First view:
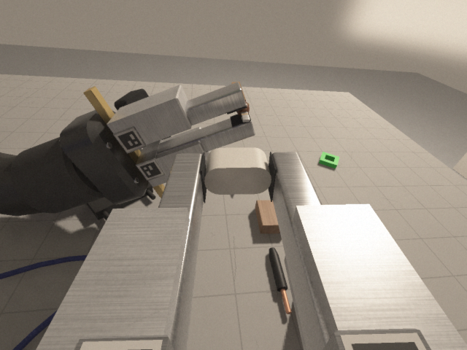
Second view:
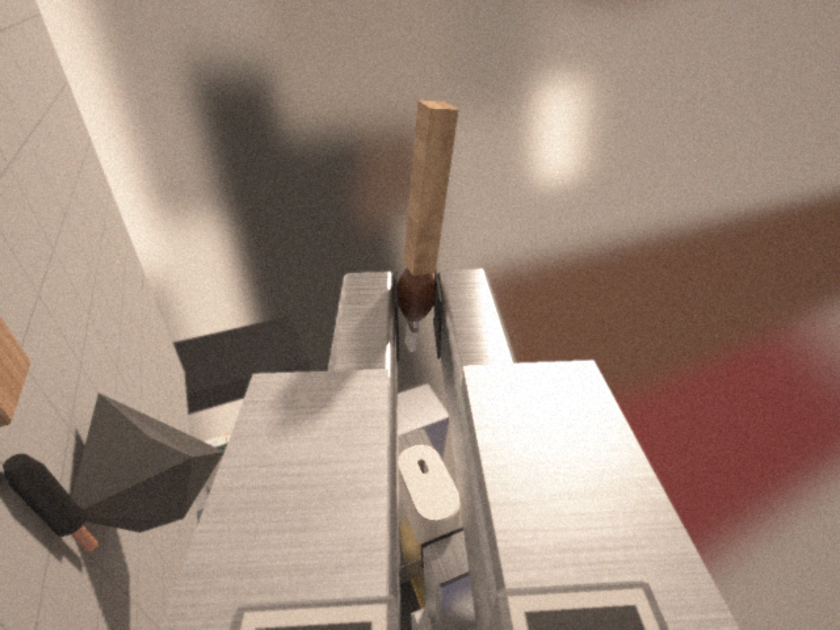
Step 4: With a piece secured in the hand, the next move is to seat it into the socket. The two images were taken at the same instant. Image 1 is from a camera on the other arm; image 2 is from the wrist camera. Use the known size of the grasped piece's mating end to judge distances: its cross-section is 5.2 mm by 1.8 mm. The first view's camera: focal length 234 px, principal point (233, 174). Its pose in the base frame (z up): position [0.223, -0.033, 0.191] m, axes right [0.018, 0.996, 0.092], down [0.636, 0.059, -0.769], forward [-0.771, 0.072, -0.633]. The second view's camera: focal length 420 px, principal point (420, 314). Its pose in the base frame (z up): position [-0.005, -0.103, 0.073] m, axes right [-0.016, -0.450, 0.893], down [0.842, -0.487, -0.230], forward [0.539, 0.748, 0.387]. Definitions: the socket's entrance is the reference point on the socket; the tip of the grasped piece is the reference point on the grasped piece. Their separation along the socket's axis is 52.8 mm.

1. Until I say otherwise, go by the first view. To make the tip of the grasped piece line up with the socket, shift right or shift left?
Left
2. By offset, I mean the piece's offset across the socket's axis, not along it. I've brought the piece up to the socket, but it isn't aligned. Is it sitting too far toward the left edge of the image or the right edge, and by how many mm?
The right edge, 2.9 mm
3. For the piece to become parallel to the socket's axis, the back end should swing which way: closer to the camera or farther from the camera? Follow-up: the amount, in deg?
Farther, 7 deg
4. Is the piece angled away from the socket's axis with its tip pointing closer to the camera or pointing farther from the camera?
Farther
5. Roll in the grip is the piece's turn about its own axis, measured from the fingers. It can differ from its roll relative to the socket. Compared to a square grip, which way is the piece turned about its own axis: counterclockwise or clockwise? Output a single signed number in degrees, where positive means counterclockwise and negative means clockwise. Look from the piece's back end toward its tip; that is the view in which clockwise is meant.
17
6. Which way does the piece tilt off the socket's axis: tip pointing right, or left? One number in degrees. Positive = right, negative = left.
4
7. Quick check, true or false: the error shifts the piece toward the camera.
False
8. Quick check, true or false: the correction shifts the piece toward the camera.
True
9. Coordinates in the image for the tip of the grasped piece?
(246, 120)
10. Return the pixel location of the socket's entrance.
(247, 159)
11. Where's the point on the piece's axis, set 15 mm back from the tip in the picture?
(243, 110)
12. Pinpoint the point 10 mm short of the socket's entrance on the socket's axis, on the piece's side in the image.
(245, 149)
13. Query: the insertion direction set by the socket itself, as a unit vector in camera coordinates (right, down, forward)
[0.02, 0.60, -0.80]
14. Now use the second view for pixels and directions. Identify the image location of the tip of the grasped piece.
(410, 346)
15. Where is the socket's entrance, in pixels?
(422, 466)
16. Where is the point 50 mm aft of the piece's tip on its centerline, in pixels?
(429, 176)
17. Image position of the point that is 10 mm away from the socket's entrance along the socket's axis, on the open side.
(422, 448)
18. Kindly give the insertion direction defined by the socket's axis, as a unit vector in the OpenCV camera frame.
[0.03, 0.83, 0.56]
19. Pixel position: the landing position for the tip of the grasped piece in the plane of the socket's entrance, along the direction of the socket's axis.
(415, 460)
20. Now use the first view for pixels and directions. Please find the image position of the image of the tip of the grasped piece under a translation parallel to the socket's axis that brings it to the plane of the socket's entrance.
(252, 161)
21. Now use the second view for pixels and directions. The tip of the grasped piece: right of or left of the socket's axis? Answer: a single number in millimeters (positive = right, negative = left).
-2.5
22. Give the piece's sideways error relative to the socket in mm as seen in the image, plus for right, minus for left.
-2.5 mm
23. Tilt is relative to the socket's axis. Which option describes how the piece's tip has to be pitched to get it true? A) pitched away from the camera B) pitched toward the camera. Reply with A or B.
B
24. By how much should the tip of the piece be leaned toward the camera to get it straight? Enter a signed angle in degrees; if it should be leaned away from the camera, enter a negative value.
3°
